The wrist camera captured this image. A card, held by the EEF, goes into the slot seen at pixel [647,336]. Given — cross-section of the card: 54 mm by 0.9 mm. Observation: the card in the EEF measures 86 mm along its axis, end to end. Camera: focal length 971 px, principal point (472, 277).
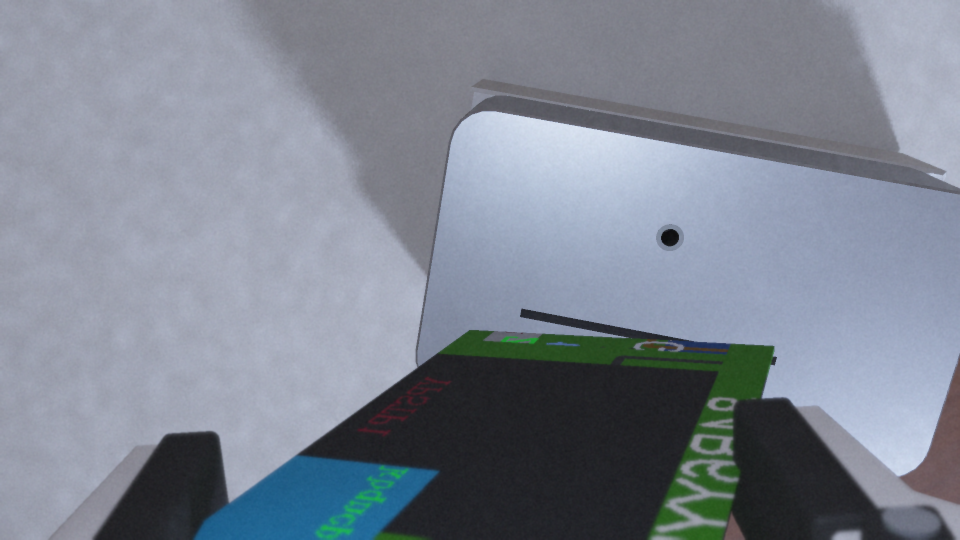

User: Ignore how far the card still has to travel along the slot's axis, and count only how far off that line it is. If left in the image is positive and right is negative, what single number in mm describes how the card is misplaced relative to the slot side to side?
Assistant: +6.4 mm

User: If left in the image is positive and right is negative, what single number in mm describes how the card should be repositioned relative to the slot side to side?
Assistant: -6.4 mm

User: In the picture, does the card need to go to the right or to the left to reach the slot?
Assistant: It needs to go to the right.

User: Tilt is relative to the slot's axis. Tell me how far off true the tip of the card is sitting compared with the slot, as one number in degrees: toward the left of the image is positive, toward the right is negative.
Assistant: -14°

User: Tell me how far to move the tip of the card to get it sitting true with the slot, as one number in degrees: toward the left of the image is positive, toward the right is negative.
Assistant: 14°

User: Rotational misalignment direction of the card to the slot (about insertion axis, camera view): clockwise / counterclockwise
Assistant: counterclockwise

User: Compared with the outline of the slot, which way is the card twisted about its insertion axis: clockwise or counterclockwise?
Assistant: It's twisted counterclockwise.

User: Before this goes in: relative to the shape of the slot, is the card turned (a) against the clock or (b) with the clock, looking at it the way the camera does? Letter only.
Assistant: a

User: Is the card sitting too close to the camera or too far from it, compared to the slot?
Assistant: Too close

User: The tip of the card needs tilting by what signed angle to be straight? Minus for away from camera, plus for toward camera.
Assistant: +5°

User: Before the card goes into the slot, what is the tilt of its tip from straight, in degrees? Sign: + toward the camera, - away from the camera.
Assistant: -5°

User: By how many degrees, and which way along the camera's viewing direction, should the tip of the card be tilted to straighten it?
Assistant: 5° toward the camera
